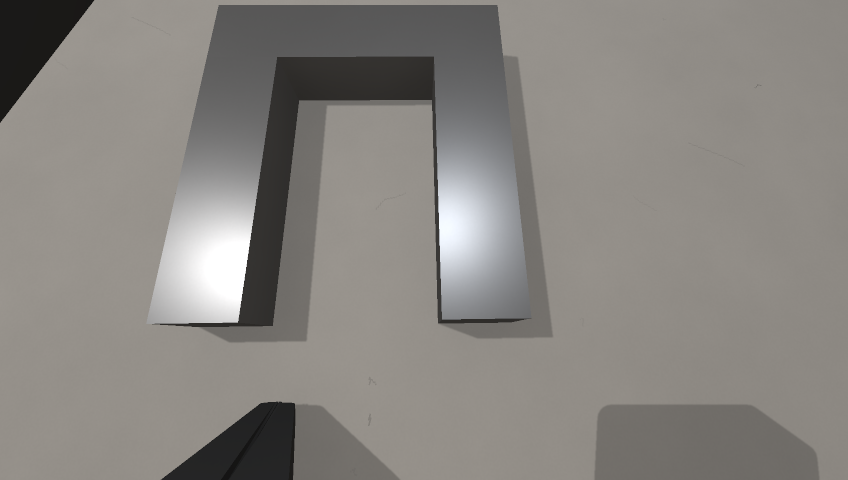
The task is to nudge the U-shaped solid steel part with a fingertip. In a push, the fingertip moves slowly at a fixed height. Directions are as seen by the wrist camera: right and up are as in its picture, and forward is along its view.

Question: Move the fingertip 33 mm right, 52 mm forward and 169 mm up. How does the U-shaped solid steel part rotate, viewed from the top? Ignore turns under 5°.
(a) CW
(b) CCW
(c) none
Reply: c

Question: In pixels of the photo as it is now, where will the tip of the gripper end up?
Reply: (392, 11)

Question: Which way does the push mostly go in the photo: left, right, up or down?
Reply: up

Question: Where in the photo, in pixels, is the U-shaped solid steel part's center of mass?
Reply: (358, 134)

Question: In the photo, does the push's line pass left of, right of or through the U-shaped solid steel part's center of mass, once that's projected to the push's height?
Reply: Through it

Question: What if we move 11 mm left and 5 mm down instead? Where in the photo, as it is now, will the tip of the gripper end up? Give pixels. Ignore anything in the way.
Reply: (245, 422)
